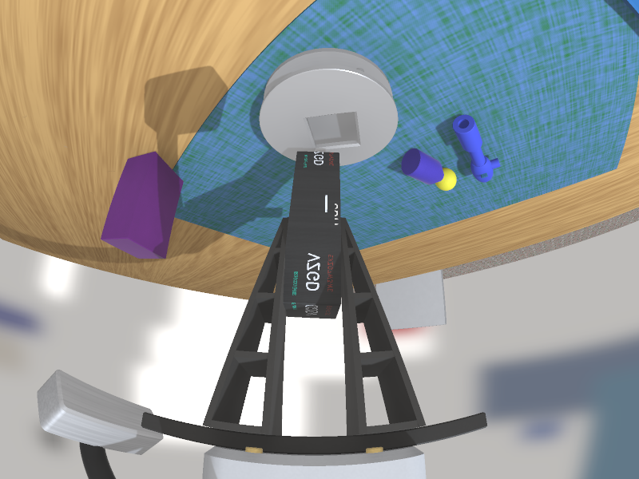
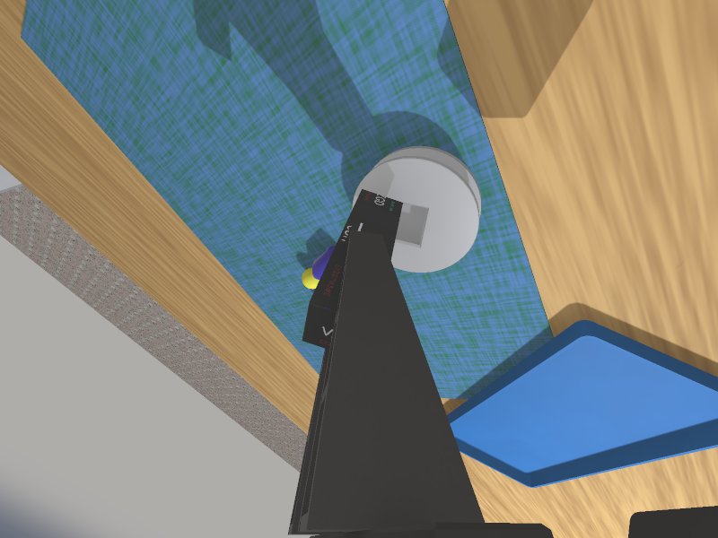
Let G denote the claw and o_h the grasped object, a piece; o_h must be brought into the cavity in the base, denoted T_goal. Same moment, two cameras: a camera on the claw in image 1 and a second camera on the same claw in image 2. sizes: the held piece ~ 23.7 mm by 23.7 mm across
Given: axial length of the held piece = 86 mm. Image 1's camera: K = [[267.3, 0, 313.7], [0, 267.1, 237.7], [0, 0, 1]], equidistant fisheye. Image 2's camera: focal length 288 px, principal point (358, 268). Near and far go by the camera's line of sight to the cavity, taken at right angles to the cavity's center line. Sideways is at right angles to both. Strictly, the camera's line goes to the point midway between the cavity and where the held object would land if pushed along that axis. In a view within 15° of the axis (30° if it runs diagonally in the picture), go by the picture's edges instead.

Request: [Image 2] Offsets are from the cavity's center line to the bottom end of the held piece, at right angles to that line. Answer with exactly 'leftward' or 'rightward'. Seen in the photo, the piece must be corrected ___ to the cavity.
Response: rightward
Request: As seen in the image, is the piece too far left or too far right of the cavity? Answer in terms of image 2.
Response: Too far left
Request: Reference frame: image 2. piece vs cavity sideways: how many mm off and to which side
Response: 16.1 mm, left
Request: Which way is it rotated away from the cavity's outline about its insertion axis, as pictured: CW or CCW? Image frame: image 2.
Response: CW
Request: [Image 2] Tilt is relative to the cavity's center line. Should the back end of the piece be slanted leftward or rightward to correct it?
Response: It should be slanted leftward.
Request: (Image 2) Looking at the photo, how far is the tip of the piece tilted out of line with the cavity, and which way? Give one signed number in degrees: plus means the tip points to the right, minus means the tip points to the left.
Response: -9°
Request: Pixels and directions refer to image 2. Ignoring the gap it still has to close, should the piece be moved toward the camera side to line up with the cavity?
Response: No
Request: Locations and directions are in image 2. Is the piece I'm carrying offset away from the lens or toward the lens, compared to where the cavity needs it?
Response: It's offset toward the lens.
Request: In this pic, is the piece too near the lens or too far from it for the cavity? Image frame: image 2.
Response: Too near
